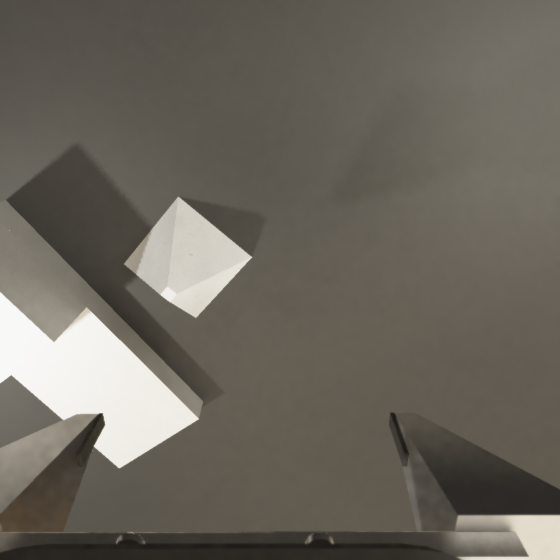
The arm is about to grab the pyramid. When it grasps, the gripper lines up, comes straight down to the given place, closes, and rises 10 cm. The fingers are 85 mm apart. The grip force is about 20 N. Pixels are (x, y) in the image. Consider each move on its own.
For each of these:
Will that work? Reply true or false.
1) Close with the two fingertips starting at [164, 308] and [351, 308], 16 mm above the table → false
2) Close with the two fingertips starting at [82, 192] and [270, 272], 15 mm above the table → false
